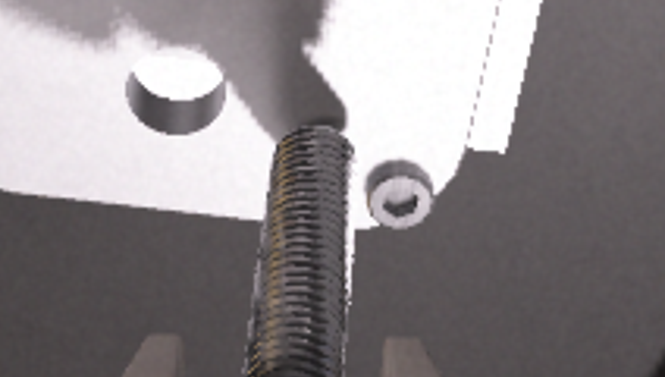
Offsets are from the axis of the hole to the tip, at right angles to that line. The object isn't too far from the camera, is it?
Yes, it is.
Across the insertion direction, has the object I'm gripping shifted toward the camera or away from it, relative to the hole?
It has shifted away from the camera.
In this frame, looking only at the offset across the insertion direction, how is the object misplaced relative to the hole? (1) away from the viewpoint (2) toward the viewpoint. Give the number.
1
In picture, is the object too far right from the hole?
Yes
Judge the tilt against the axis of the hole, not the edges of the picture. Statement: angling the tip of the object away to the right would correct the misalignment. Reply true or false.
false
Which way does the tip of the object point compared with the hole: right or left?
Right
